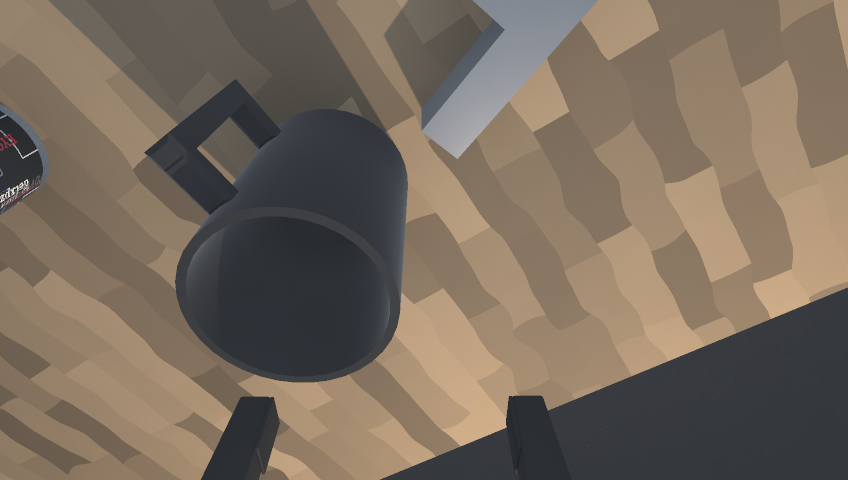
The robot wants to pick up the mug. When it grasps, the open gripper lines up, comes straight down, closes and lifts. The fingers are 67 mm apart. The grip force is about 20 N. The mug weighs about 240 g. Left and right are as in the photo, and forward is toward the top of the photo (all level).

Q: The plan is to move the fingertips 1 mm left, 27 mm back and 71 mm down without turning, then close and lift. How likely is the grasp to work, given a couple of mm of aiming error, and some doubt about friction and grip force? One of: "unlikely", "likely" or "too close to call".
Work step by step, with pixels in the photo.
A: Open fingertips: (324, 321) and (477, 320)
Their height above the table: 69 mm
Way in: a finger hits the mug at (310, 375).
Answer: unlikely

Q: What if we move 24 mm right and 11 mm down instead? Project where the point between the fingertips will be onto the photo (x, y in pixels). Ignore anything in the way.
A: (472, 381)
